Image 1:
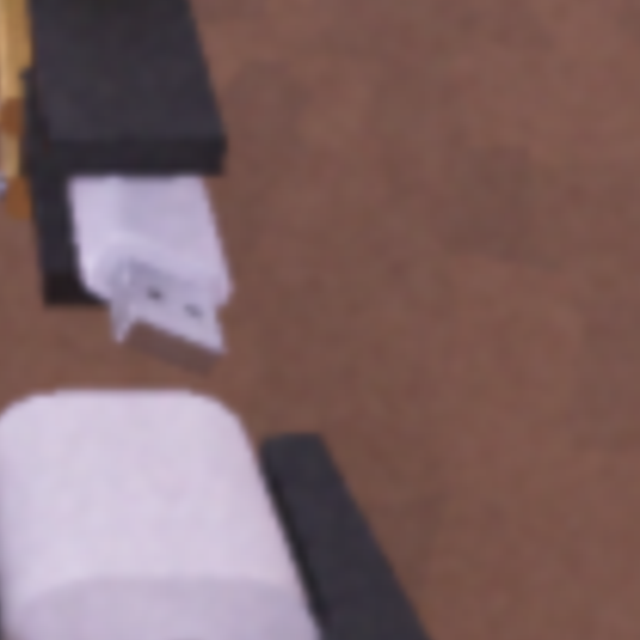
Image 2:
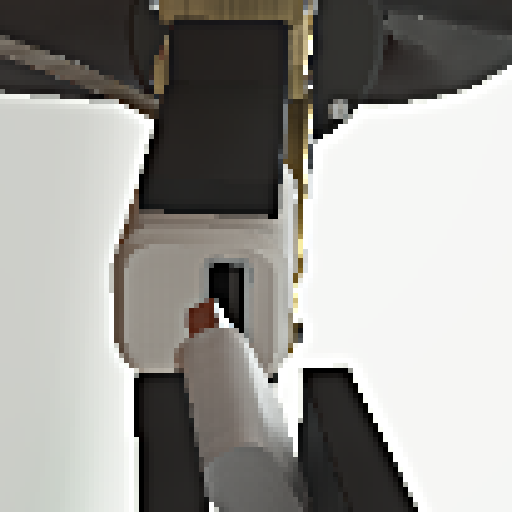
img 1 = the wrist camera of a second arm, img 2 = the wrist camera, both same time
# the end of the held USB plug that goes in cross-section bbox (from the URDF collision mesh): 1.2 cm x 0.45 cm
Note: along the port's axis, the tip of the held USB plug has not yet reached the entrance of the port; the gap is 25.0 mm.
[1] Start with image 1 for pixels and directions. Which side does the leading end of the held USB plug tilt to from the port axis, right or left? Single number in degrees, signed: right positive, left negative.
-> -4

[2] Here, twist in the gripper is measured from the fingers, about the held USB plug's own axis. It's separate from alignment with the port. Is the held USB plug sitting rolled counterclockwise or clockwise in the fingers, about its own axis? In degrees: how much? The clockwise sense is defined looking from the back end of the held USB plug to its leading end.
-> counterclockwise, 28°

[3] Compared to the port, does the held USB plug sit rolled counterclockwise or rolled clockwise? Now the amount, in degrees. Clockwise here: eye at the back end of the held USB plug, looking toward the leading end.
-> counterclockwise, 27°

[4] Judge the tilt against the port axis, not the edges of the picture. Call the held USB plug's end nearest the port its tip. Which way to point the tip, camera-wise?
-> Toward the camera.

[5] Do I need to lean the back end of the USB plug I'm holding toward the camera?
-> No.
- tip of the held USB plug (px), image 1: (170, 347)
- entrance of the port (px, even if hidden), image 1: (131, 467)
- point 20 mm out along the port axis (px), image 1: (108, 373)
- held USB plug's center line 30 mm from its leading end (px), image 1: (140, 200)
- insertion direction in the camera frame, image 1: [0.03, 0.30, -0.95]
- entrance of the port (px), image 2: (227, 302)
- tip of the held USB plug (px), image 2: (218, 338)
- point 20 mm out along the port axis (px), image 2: (216, 369)
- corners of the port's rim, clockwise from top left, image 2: (209, 263), (244, 265), (243, 340), (209, 338)
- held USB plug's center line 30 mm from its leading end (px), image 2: (247, 464)
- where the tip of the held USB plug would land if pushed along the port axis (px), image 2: (231, 257)
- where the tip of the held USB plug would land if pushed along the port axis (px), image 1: (206, 461)

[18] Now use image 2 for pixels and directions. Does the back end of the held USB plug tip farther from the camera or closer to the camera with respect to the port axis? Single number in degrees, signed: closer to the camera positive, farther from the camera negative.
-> 2

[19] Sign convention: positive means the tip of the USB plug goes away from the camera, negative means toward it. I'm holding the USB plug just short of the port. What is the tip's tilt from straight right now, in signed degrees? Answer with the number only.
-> 2

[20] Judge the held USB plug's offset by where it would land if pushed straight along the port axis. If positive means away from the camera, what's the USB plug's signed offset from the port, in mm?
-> -7.6 mm
